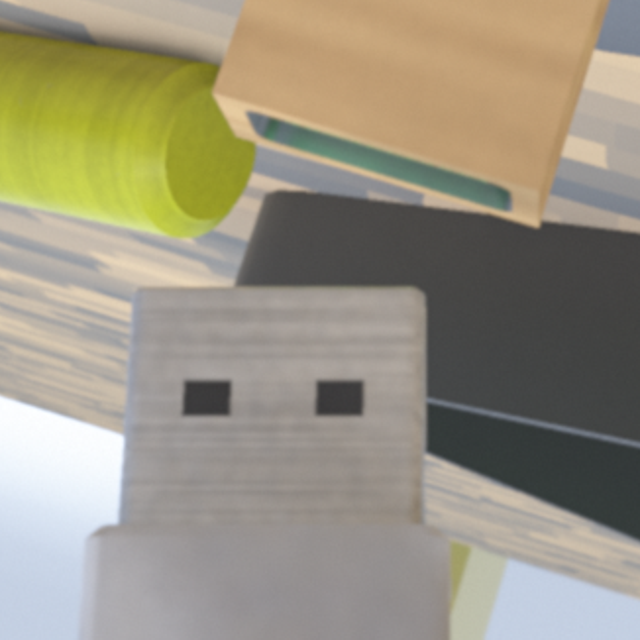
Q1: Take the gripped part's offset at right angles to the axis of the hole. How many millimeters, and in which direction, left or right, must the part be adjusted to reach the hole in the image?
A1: 2 mm, right
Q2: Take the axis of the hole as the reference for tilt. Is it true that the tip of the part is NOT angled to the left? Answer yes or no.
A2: no
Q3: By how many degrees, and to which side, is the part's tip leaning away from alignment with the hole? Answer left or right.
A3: 16 degrees, left
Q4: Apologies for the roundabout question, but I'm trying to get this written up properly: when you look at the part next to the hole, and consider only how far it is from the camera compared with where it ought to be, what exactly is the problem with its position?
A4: It's too close to the camera
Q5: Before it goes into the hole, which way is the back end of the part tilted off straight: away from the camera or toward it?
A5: The back end is tilted 14° toward the camera.
